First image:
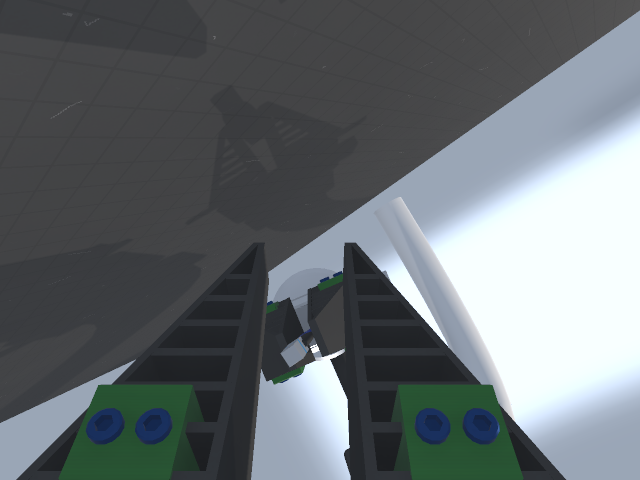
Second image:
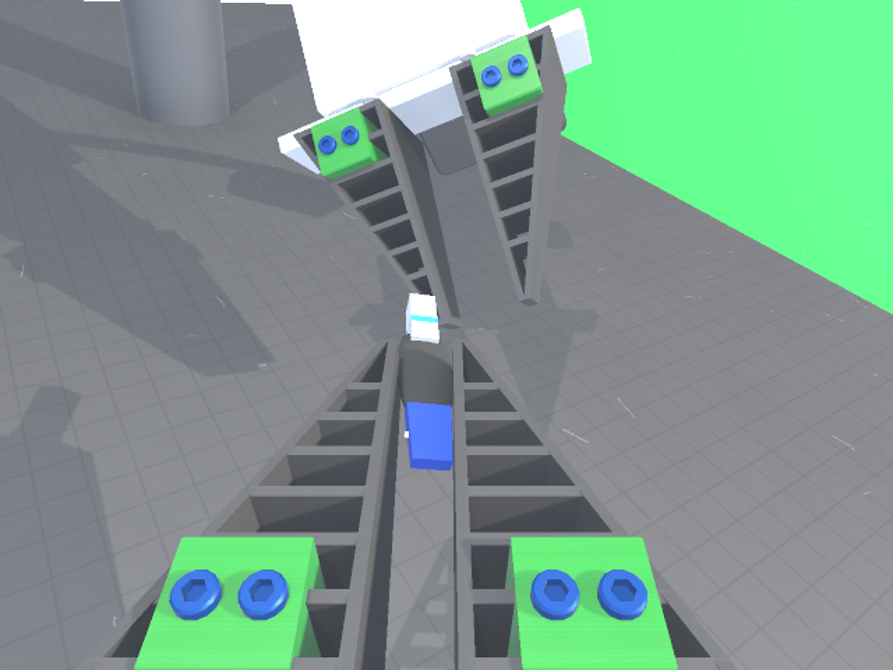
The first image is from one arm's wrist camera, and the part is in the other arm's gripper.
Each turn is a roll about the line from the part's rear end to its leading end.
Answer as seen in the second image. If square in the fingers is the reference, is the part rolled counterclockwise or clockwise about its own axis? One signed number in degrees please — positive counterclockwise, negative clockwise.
-12

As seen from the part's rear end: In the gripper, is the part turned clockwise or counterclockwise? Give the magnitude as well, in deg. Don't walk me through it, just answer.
12° clockwise

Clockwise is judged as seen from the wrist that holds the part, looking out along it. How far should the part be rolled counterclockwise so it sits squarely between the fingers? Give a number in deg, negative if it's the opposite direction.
12
